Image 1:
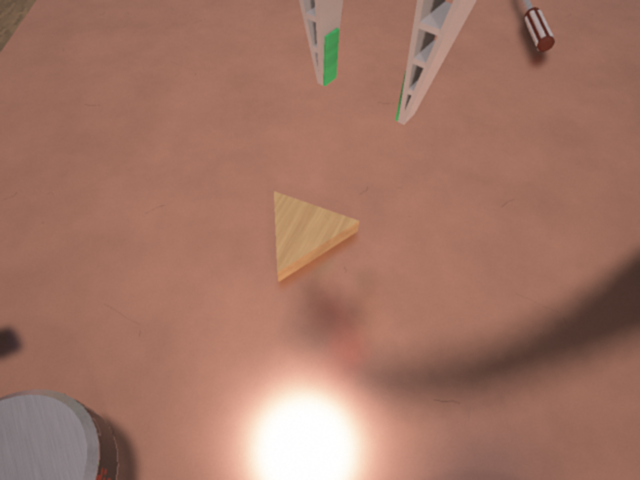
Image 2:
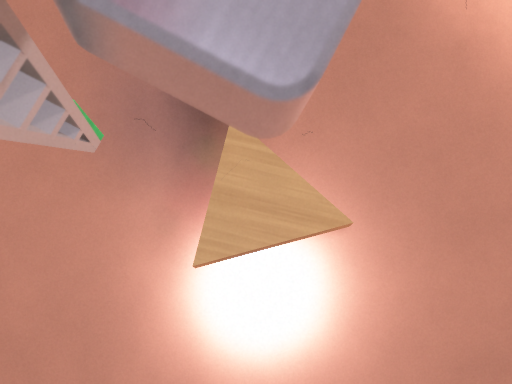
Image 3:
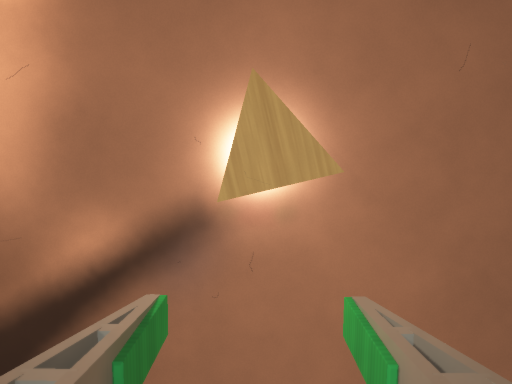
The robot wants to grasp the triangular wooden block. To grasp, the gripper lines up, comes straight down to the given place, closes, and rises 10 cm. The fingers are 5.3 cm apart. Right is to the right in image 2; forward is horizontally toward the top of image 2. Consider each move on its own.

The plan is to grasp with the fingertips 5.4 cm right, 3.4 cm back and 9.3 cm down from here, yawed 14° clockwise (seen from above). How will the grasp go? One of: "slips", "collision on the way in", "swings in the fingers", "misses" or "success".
collision on the way in

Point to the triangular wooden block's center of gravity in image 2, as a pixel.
[259, 202]

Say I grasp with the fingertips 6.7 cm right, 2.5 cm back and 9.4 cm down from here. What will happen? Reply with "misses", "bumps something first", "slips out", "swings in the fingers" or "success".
bumps something first
